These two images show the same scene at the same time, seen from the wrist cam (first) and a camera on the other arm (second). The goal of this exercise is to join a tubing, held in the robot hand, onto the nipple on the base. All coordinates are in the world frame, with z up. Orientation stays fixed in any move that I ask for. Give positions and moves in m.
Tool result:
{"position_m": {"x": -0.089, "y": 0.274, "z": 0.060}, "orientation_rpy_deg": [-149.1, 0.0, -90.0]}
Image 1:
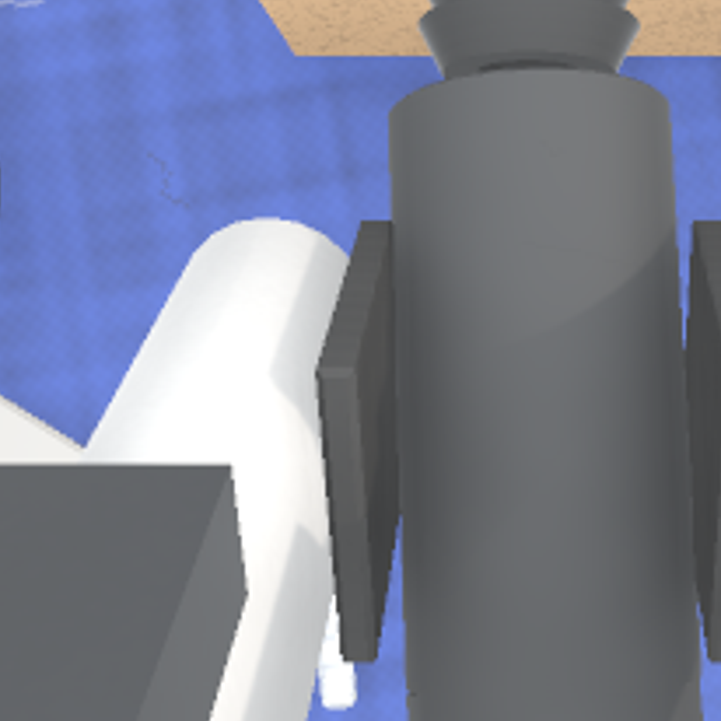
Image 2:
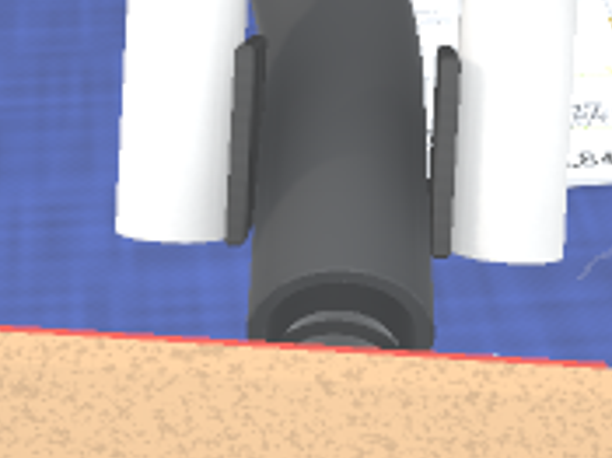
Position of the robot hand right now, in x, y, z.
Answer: {"x": -0.089, "y": 0.274, "z": 0.060}
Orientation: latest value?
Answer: [-149.1, 0.0, -90.0]
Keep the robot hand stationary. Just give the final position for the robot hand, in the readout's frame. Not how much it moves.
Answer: {"x": -0.089, "y": 0.274, "z": 0.060}
